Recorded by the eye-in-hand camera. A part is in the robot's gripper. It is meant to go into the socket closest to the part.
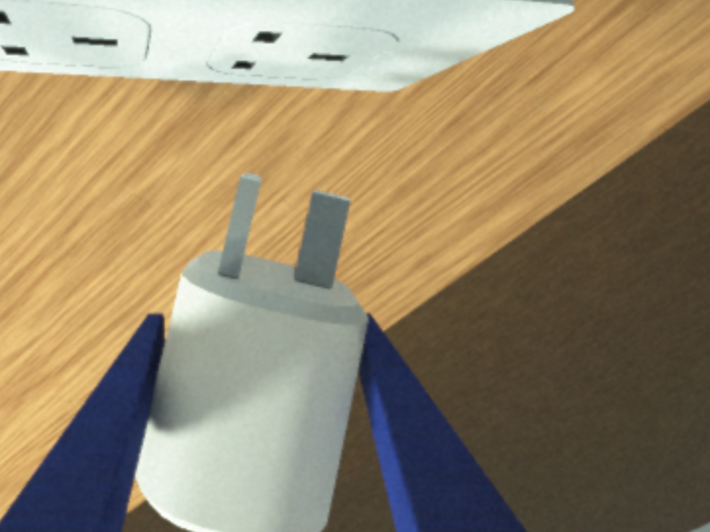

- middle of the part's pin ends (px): (296, 185)
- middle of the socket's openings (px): (296, 55)
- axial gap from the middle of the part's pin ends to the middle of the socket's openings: 28.6 mm
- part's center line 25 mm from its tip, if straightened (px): (298, 310)
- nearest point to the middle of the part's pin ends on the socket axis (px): (297, 185)
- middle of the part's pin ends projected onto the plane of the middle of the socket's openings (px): (294, 55)
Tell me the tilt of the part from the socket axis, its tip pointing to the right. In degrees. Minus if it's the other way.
13
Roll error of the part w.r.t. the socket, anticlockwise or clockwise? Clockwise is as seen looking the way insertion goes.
anticlockwise
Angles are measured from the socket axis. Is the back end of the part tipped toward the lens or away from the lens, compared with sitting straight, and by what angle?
Away from the lens, 4°
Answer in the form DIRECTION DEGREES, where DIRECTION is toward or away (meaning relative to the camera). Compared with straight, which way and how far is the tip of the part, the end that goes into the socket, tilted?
toward 4
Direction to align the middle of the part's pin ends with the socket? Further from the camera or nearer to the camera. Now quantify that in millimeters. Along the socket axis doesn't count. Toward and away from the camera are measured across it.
0.0 mm
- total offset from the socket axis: 0.3 mm
